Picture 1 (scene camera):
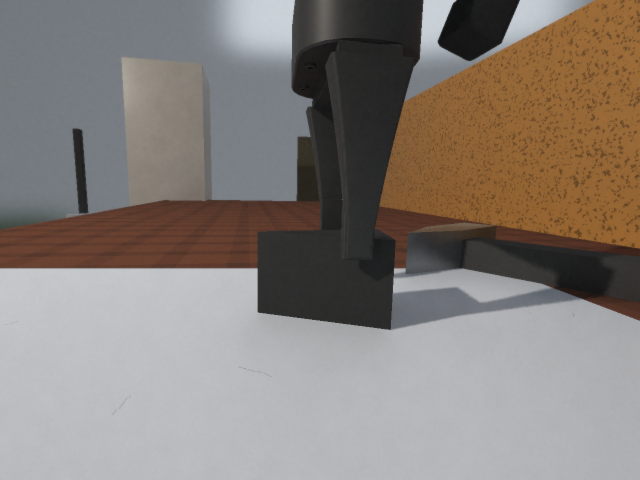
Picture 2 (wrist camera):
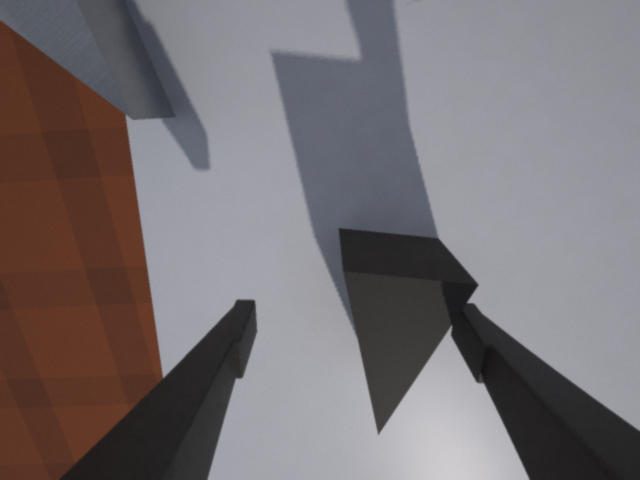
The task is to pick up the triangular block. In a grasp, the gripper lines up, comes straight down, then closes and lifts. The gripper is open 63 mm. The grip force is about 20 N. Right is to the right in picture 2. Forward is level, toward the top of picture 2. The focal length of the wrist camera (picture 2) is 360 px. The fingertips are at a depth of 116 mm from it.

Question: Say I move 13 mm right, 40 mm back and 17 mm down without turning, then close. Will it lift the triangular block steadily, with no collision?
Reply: Yes
